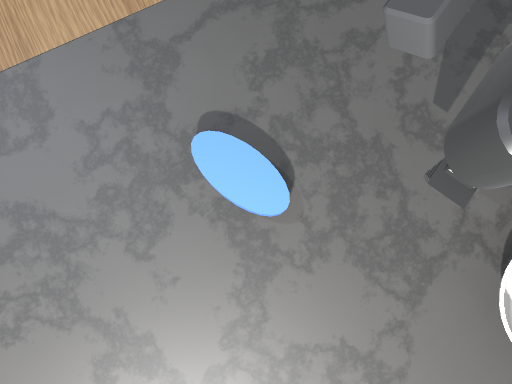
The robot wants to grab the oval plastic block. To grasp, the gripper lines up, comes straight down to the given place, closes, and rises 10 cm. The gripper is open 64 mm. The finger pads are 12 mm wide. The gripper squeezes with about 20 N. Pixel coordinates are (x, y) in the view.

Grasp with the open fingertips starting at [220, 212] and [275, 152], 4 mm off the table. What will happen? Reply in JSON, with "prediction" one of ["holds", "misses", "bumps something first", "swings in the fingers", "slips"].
{"prediction": "holds"}
